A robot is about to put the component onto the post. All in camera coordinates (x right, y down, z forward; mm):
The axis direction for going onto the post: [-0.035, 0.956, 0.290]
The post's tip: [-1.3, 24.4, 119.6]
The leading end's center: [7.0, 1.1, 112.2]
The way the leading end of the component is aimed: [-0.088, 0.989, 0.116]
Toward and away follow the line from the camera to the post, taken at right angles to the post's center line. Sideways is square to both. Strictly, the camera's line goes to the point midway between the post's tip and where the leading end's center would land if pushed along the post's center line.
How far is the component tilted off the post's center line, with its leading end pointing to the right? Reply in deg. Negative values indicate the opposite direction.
-2.7

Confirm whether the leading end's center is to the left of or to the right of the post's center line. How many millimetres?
7.5 mm right

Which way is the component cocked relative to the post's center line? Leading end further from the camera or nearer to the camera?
nearer
